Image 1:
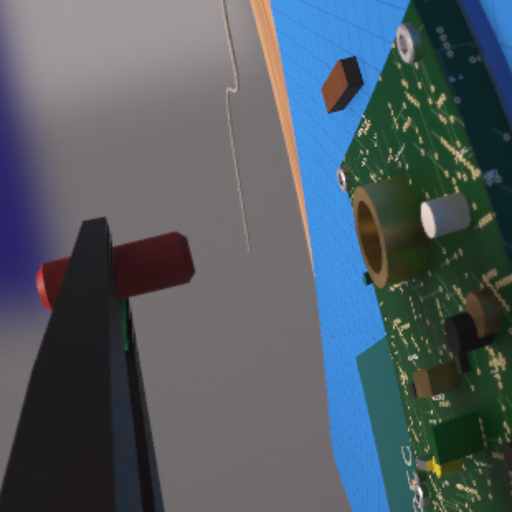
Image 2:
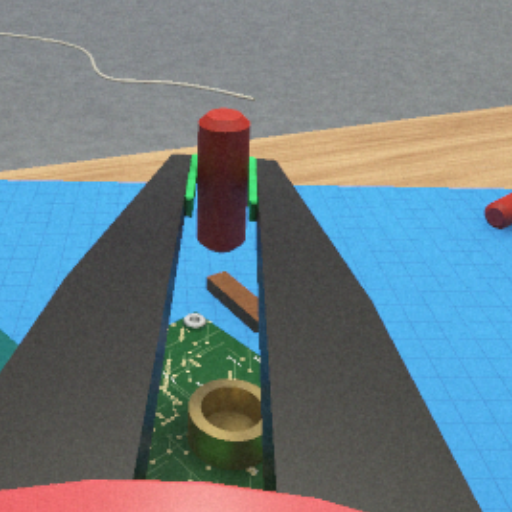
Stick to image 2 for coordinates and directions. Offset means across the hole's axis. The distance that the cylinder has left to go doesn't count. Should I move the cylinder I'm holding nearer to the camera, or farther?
I should move it nearer.

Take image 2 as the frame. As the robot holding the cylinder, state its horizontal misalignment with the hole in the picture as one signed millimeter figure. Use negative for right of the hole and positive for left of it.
+5.4 mm

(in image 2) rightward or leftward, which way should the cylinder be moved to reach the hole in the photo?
rightward

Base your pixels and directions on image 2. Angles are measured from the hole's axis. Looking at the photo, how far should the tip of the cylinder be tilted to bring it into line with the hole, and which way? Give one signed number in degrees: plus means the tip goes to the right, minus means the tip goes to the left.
-2°

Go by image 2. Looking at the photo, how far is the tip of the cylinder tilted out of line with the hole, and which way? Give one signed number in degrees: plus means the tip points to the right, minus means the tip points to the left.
2°
